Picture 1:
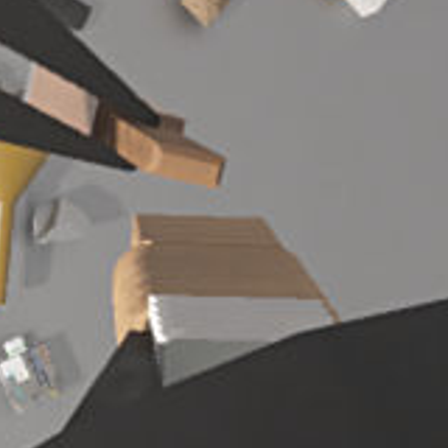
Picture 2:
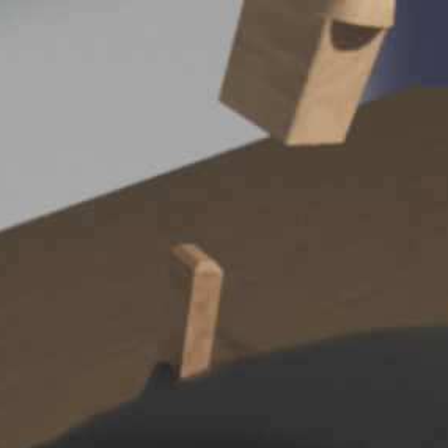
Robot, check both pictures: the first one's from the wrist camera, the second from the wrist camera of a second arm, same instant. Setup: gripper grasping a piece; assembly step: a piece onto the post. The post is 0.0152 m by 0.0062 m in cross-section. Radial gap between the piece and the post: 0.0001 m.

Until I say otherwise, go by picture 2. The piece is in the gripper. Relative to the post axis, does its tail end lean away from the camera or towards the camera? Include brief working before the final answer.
If it were straight, the piece would be seen about 84° from end-on
It's seen about 74° from end-on
Its tail end leans 84 - 74 = 10° towards the camera, so its leading end points away from the camera
So: Towards
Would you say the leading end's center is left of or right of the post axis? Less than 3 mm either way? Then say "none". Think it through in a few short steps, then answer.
Leading end at (277, 121), post at (196, 252)
Gap along the axis ≈ 27.3 mm
Pushed straight on, it lands at (253, 257)
Its miss has a component of 57.5 px right
Scale that way ≈ 4.8 px/mm
Offset = 57.5 / 4.8 = 12.0 mm
So: Right
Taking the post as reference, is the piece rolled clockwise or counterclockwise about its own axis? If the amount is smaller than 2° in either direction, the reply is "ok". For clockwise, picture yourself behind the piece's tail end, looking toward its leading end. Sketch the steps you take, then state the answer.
Across its leading end, its midline runs from (248, 121) to (305, 120)
Matched to the post, that would run from (244, 118) to (310, 123)
So it's rolled about 13° counterclockwise
So: Counterclockwise
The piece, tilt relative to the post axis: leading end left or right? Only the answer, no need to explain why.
Left
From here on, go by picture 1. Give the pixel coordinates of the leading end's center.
(197, 255)
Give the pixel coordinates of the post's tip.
(189, 166)
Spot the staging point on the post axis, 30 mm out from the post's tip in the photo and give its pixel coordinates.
(242, 199)
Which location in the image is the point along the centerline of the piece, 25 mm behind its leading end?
(212, 294)
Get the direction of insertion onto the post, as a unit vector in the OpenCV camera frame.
[-0.26, -0.33, 0.91]
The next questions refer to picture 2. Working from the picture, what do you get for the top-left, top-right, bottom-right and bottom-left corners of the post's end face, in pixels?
(179, 244), (193, 244), (214, 261), (200, 262)
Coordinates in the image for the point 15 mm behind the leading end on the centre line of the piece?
(304, 37)
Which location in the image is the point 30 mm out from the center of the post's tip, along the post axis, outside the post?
(216, 101)
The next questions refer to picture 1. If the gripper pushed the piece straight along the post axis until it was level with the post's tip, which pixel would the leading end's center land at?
(154, 219)
